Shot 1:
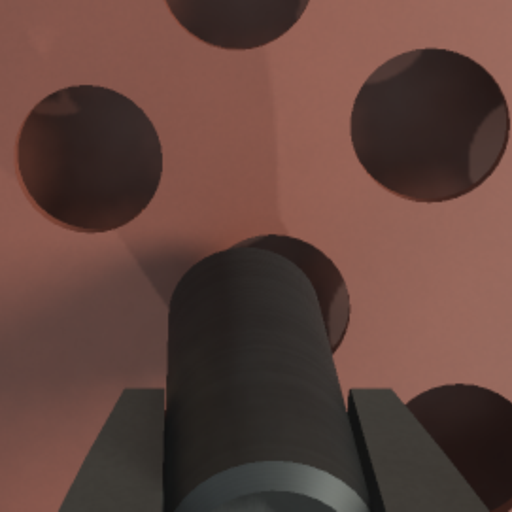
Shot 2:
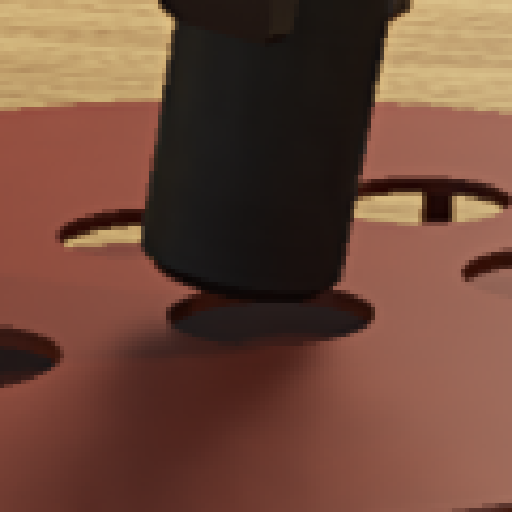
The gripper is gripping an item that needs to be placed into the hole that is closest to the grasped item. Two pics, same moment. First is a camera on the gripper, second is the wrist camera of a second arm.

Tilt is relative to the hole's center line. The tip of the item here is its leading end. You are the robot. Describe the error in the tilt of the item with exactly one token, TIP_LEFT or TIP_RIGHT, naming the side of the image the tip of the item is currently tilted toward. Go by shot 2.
TIP_LEFT
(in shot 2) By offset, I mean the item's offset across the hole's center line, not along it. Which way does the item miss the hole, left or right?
left
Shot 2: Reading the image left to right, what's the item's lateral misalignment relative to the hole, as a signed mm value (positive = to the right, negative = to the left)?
-3.7 mm
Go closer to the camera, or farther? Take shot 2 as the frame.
Farther.
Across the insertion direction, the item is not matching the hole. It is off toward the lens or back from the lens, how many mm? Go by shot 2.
Toward the lens, 3.4 mm.
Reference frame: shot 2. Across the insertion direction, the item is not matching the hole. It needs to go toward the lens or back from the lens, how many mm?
Back from the lens, 3.4 mm.
